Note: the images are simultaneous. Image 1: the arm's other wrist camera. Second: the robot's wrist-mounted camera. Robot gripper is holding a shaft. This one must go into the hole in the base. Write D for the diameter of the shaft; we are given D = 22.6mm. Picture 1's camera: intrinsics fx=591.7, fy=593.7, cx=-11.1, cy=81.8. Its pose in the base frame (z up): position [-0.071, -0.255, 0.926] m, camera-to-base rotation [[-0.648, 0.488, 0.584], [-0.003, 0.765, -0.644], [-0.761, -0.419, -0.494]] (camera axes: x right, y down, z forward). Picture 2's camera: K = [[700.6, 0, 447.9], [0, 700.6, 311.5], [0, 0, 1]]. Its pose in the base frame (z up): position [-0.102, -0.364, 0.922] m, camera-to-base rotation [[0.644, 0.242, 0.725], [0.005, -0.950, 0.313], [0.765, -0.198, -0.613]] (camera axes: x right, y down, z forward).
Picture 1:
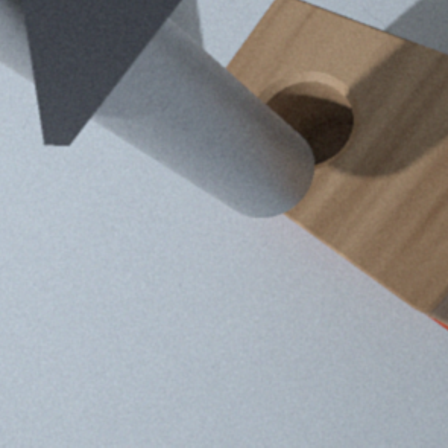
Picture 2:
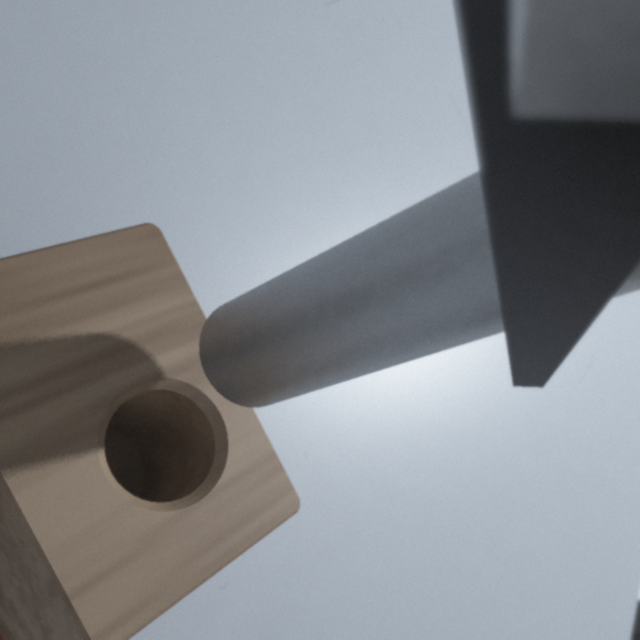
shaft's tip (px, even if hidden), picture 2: (246, 354)
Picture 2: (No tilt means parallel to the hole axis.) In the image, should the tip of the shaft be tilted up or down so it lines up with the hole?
down
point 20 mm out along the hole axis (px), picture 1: (267, 92)
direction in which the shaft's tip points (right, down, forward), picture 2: [-0.71, 0.26, 0.65]
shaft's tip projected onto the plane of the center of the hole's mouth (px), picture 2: (209, 374)
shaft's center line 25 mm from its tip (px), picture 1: (212, 132)
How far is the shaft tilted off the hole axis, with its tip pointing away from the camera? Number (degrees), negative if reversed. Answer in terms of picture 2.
2
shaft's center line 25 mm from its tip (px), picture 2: (318, 324)
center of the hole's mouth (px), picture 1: (300, 120)
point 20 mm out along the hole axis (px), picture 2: (217, 420)
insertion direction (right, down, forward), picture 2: [-0.71, 0.32, 0.63]
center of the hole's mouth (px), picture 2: (167, 442)
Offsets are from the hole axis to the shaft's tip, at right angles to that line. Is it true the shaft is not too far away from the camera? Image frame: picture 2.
No
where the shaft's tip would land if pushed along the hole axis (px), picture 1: (292, 189)
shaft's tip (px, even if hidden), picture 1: (265, 172)
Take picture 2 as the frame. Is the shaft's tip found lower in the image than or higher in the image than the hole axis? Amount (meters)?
0.0090 m higher
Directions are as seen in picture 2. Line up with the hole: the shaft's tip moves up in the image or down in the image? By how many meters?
0.0090 m down
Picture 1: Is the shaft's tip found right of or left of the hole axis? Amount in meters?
0.0065 m left
